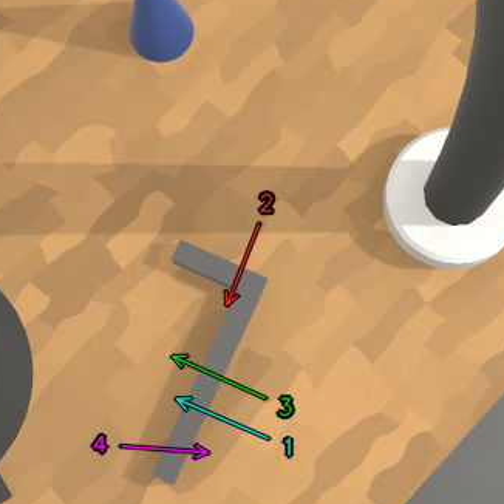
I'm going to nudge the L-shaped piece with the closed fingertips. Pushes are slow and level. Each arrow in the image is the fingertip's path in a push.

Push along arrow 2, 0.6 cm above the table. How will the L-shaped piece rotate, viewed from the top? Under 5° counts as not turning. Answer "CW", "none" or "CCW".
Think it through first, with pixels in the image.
The push goes from (259, 223) to (227, 304).
In the image, it goes mostly down.
The center of mass is at (210, 348).
The push's line passes through the center of mass.
Pushing down, through the center of mass, slides it with almost no turn.
Answer: none
